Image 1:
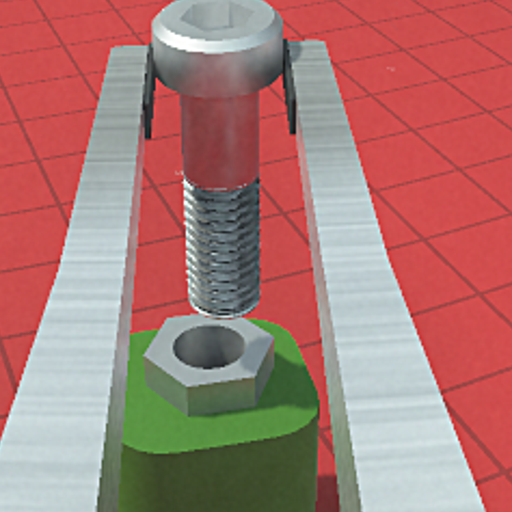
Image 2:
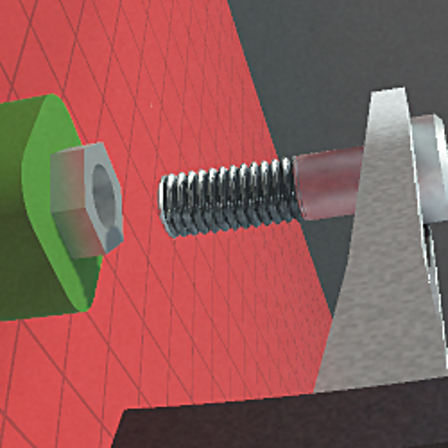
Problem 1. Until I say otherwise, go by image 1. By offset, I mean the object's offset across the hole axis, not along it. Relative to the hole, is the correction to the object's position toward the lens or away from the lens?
Away from the lens

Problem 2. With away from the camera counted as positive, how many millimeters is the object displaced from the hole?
-2.6 mm

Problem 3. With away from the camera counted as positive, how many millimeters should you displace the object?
2.6 mm

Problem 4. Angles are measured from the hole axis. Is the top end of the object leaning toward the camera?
Yes

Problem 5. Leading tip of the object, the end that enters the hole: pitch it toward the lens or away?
Toward the lens

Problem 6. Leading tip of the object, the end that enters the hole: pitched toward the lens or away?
Away

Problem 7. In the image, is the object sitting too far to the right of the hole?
Yes
